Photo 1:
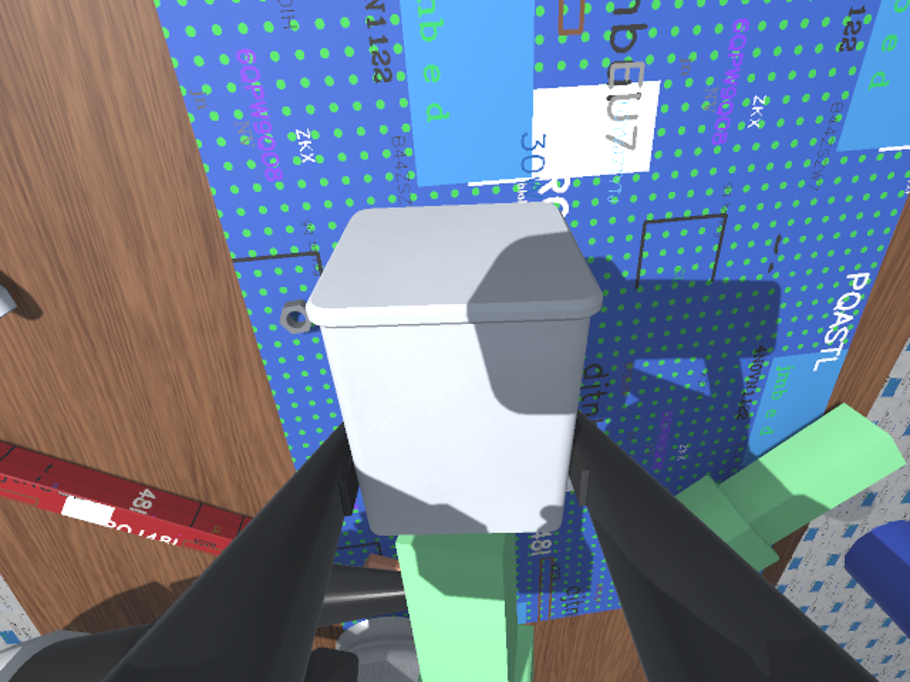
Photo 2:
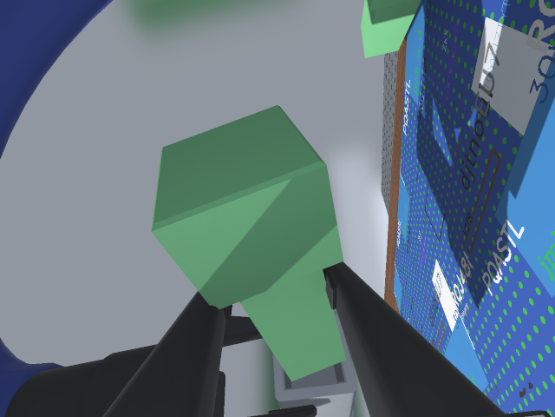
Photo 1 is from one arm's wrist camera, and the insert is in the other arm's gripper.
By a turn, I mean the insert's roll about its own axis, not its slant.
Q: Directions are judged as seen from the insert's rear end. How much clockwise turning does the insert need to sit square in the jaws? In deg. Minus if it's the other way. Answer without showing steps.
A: +11
